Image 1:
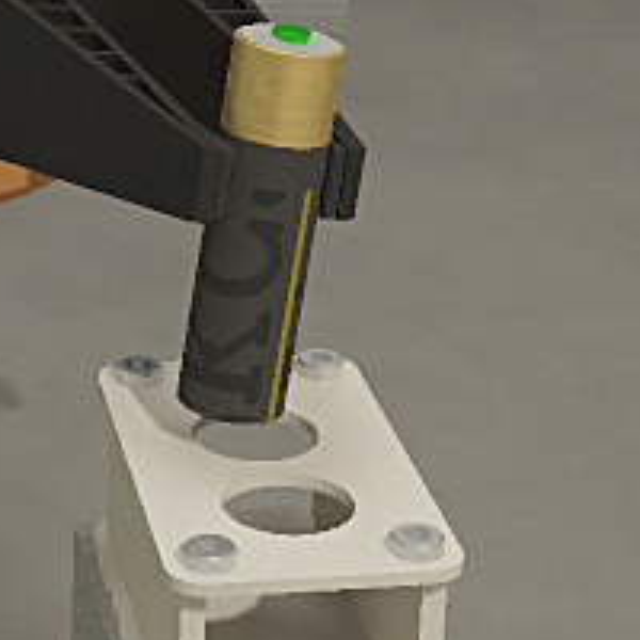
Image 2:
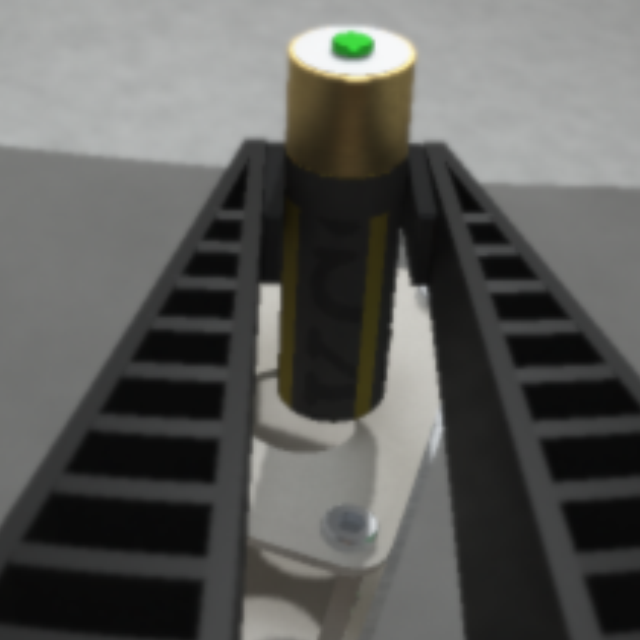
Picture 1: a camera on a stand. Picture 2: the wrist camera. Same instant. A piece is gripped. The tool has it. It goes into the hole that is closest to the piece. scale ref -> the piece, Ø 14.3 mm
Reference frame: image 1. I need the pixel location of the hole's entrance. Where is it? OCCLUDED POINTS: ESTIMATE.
(255, 433)
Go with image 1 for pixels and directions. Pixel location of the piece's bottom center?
(229, 404)
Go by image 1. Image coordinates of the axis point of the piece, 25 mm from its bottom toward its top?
(259, 224)
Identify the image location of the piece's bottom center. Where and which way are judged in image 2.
(330, 389)
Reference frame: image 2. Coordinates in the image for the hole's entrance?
(296, 409)
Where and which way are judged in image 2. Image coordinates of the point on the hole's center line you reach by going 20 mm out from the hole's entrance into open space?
(321, 296)
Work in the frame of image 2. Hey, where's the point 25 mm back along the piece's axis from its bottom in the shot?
(341, 236)
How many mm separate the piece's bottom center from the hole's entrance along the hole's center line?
5 mm
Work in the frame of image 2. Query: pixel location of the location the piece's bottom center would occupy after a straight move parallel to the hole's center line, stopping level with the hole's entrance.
(324, 413)
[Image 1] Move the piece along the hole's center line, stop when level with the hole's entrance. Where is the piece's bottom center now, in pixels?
(228, 437)
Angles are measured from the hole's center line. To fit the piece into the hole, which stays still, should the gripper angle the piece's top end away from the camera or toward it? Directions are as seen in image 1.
Angle the top end 3 degrees toward the camera.
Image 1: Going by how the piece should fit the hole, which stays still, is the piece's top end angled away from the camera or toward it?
The top end is angled 3 degrees away from the camera.
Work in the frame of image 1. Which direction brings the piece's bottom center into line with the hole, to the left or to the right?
Right
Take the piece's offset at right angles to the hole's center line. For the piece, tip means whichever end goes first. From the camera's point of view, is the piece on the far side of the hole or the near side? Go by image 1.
The near side
